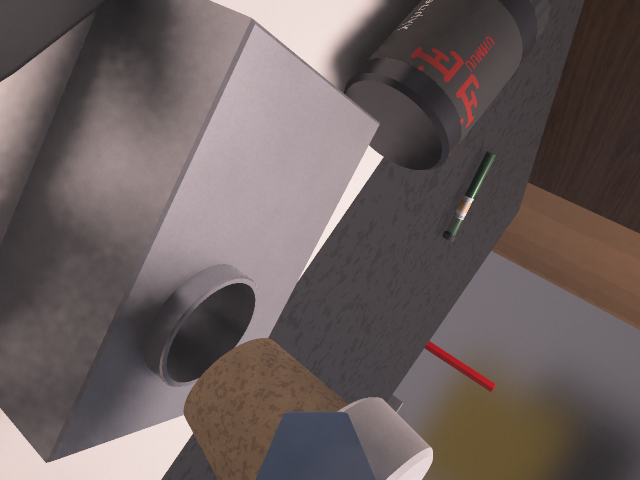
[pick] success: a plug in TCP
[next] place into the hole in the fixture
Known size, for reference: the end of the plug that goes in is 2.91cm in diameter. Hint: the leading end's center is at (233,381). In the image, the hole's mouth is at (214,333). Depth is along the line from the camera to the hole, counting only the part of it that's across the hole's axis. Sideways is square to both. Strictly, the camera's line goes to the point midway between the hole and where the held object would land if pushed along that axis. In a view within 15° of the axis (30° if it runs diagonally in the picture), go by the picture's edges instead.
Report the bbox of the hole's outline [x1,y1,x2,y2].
[167, 283, 255, 382]
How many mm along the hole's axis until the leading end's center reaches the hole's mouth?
16.1 mm
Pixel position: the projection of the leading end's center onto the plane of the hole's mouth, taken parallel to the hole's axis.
(185,340)
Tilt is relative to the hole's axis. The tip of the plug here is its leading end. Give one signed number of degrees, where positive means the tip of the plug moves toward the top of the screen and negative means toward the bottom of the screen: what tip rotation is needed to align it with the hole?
-9
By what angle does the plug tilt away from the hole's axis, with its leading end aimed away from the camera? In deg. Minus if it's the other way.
+3
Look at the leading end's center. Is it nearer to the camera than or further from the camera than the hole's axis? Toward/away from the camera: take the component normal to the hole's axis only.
nearer
